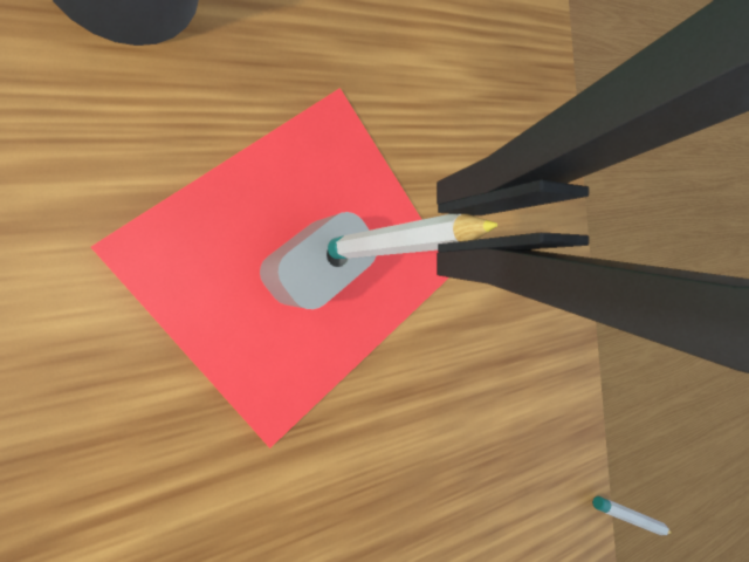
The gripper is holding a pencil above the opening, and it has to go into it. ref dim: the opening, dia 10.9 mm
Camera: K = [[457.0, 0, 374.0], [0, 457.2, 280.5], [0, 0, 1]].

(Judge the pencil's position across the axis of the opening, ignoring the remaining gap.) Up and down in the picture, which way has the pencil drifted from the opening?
Up
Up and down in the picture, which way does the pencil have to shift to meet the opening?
Down
